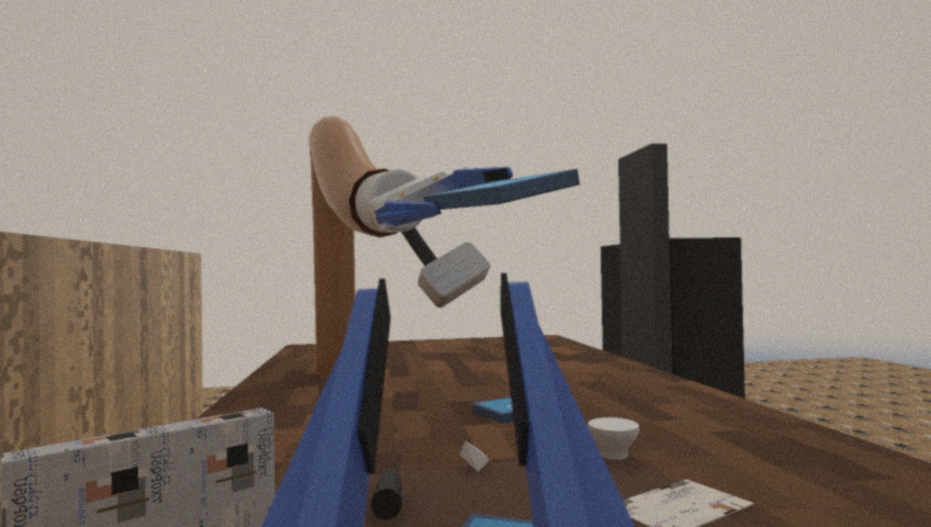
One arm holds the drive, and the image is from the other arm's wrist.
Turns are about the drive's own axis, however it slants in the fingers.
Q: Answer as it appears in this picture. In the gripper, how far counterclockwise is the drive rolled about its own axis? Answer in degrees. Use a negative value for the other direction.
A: -12

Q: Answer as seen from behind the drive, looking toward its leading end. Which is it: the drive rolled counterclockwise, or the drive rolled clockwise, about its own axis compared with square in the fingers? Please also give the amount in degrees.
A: Counterclockwise, 12 degrees

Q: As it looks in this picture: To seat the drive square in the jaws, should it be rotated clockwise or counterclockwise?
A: Counterclockwise

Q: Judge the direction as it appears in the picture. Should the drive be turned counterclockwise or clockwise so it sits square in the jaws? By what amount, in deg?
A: Counterclockwise, 12 degrees
